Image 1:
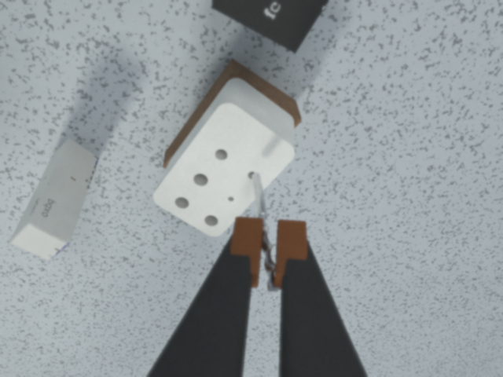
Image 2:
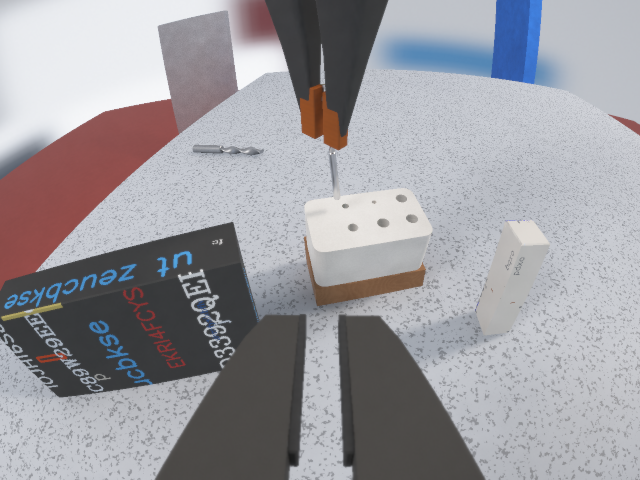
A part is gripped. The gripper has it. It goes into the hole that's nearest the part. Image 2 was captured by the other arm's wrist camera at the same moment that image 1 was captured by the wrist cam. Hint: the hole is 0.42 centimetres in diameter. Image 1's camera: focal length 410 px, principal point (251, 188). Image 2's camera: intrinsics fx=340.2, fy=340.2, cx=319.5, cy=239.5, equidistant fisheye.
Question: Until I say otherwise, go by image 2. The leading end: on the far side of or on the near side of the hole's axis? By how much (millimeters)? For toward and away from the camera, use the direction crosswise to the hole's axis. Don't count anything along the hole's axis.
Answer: 2.0 mm to the near side
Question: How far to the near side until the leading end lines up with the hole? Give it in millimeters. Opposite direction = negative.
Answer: -2.0
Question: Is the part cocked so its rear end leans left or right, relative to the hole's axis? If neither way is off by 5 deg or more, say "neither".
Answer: Left
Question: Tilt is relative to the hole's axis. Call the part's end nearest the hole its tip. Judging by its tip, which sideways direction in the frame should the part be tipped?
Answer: Left
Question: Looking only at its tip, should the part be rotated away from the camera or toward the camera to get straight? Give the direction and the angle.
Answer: Away from the camera, 6.1°
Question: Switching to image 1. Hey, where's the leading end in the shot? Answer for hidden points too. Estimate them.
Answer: (256, 175)
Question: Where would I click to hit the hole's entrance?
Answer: (252, 175)
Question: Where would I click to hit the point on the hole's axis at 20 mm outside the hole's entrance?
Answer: (248, 200)
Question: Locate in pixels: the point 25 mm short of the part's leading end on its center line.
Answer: (261, 210)
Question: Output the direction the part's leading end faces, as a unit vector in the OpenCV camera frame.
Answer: [-0.07, -0.57, 0.82]
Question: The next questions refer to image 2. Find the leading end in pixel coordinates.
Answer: (337, 198)
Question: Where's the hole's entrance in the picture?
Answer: (345, 206)
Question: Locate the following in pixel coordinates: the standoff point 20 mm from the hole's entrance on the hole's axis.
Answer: (346, 178)
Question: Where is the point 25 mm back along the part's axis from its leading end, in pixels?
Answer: (332, 159)
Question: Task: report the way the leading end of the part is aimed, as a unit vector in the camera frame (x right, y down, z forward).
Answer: [0.12, 0.74, 0.67]
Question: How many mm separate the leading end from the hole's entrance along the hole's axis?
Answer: 7.5 mm
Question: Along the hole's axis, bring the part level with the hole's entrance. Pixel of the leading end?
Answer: (337, 208)
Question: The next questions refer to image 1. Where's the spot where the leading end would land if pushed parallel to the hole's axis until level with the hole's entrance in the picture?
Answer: (257, 167)
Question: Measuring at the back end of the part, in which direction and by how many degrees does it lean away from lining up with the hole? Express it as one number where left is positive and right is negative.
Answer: -8.7°
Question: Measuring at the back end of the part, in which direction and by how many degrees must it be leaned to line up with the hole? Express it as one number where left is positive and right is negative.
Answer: +8.7°
